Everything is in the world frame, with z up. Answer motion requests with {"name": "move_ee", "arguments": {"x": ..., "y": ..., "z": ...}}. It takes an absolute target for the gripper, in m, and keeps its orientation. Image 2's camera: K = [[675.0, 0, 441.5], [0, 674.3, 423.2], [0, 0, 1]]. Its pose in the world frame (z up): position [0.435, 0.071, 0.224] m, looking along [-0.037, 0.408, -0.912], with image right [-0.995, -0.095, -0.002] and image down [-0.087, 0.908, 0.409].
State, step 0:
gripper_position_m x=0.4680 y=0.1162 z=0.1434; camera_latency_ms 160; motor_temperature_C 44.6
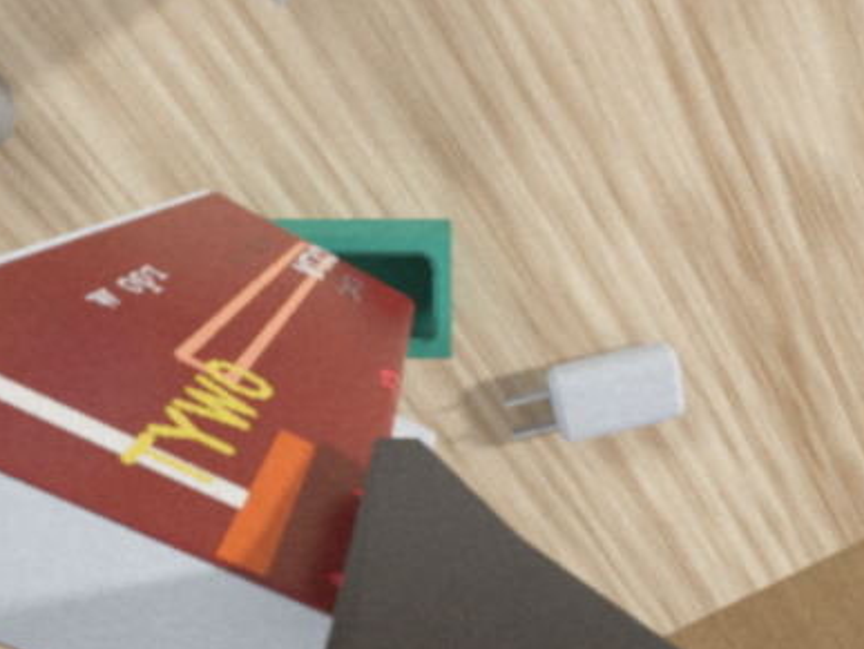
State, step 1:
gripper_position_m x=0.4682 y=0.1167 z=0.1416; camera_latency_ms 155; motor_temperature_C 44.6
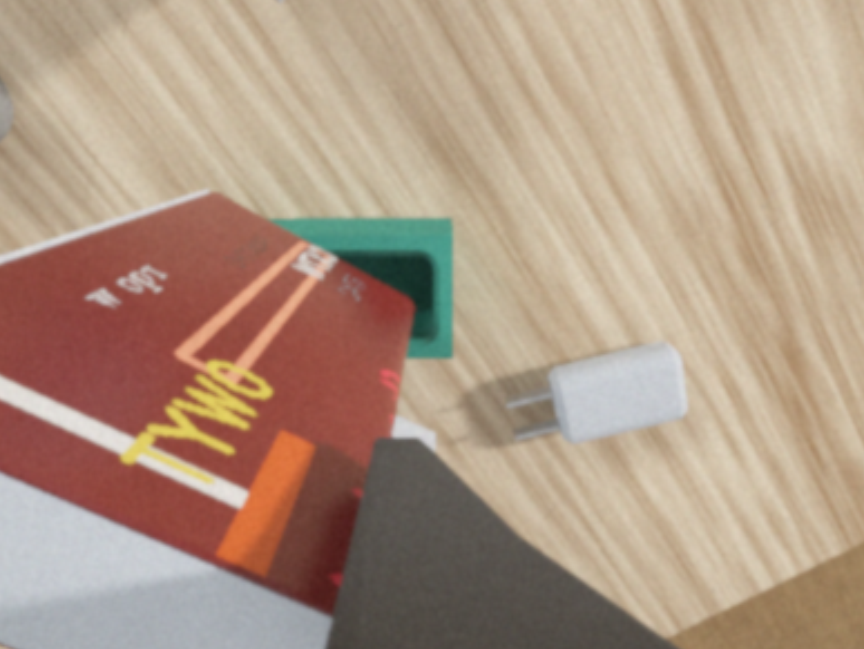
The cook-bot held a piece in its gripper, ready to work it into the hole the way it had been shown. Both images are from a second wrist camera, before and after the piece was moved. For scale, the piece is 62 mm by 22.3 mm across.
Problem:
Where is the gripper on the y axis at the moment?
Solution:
0.1167
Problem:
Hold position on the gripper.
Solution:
{"name": "move_ee", "arguments": {"x": 0.4682, "y": 0.1167, "z": 0.1416}}
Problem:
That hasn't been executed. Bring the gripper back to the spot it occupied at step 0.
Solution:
{"name": "move_ee", "arguments": {"x": 0.4680, "y": 0.1162, "z": 0.1434}}
